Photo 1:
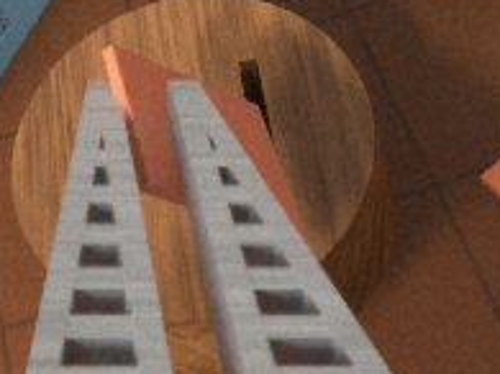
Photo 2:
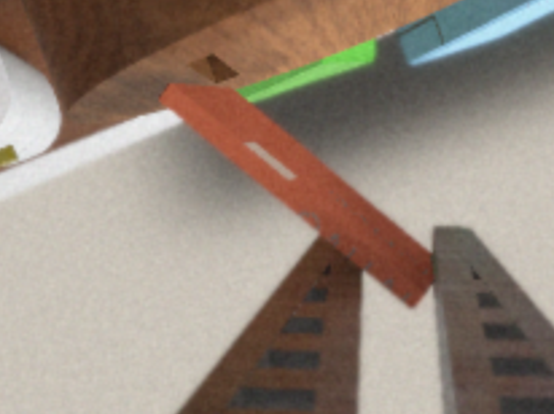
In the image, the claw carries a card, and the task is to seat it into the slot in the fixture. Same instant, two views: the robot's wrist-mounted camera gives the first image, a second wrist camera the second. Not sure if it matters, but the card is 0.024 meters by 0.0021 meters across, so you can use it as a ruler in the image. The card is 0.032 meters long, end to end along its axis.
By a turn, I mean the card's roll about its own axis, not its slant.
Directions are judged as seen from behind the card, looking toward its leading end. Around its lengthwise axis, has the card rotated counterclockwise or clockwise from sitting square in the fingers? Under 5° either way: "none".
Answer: Counterclockwise
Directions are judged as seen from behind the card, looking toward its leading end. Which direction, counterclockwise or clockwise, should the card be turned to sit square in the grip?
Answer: Clockwise
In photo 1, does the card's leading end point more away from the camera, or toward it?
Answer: Away
